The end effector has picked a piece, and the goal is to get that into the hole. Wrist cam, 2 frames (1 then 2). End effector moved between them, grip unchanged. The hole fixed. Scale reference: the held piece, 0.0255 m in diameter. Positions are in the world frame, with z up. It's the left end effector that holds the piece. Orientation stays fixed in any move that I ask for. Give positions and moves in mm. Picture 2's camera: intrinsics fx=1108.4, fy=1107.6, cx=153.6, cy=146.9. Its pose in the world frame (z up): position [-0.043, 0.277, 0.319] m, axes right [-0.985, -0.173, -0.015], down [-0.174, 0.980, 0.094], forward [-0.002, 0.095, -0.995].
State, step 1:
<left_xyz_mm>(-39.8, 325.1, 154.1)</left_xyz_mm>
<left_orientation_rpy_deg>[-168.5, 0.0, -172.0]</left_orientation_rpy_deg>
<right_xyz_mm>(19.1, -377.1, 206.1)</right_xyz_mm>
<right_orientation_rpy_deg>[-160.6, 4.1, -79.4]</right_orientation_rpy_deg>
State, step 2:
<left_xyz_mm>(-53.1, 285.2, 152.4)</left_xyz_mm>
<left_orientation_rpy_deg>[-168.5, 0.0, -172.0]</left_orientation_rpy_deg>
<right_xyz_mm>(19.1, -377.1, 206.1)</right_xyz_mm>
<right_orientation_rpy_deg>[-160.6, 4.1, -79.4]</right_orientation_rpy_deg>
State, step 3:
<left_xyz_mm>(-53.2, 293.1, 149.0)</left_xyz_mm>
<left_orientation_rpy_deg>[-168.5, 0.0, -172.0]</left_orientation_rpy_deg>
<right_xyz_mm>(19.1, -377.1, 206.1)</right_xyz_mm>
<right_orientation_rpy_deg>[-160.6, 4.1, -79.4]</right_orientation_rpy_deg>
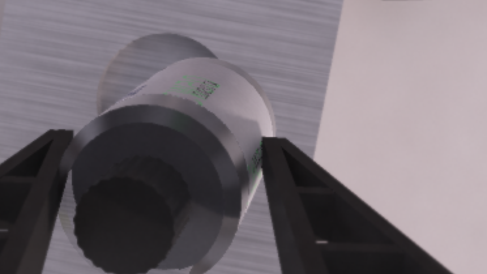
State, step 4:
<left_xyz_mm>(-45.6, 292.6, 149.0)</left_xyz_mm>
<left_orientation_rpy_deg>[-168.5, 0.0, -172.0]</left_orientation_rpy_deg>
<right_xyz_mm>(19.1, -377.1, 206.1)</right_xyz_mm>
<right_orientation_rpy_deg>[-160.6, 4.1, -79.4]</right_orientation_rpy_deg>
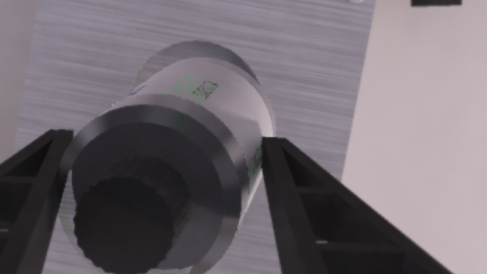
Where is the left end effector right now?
(-45.6, 292.6, 149.0)

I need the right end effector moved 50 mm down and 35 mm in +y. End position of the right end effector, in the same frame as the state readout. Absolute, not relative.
(19.1, -342.1, 156.1)

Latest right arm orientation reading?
[-160.6, 4.1, -79.4]
